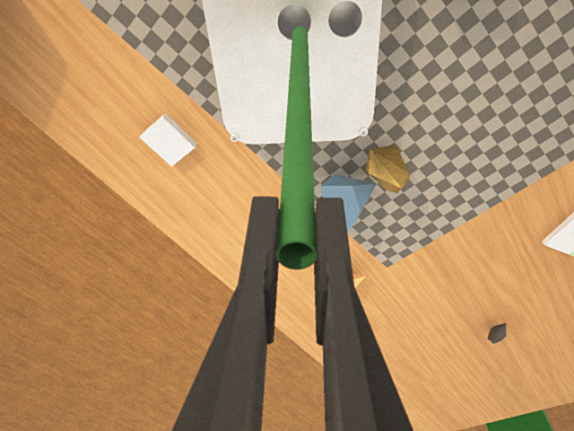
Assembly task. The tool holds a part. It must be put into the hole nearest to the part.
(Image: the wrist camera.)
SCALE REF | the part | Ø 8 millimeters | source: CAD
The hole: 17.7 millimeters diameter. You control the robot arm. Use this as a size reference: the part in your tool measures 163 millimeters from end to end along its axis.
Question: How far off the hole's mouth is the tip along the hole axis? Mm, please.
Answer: Unclear from nearly end-on: about 5 to 29 mm. A side view would help.

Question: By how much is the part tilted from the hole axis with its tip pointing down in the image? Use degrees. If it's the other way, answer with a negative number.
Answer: 0

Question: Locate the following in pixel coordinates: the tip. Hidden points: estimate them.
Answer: (300, 34)

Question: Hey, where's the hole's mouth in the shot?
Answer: (294, 22)

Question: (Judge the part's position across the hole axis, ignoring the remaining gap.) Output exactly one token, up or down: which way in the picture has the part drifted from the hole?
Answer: down

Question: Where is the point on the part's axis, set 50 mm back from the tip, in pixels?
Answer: (299, 66)

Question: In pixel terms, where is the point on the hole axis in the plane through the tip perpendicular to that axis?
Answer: (294, 26)

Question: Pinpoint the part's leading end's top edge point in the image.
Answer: (300, 26)
